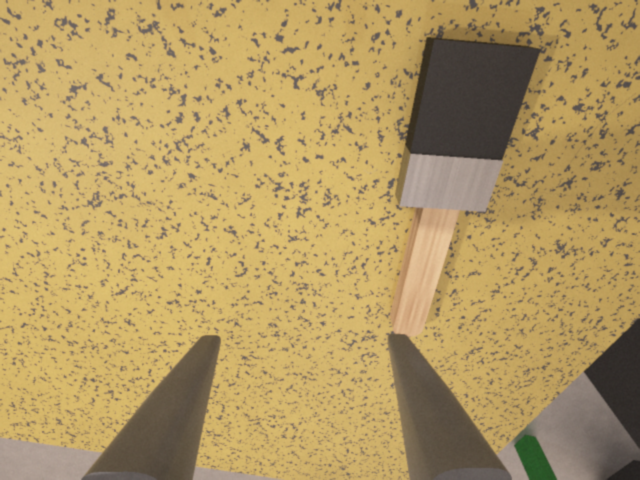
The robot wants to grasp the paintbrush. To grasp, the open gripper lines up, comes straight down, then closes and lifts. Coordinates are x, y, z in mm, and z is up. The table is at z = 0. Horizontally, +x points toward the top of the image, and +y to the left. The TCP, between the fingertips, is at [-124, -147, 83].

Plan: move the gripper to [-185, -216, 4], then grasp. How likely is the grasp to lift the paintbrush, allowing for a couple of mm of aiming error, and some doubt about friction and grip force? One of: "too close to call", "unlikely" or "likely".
likely
